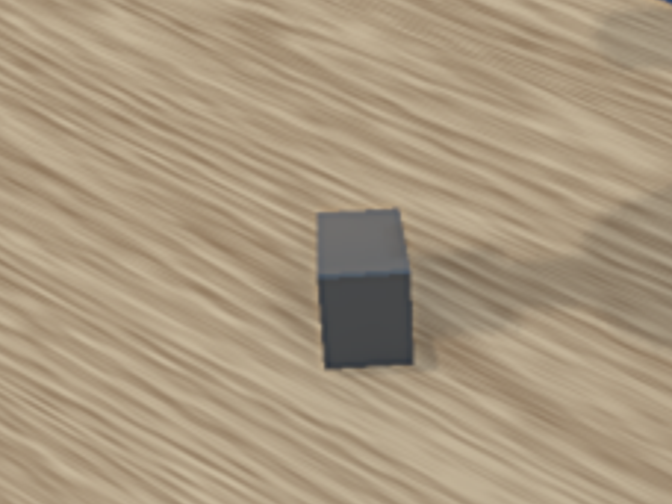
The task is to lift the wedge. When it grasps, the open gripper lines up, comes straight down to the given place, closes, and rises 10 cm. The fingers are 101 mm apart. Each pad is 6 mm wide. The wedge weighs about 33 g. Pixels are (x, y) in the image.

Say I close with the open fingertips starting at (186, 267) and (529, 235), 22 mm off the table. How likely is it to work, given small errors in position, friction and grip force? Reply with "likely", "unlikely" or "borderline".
borderline
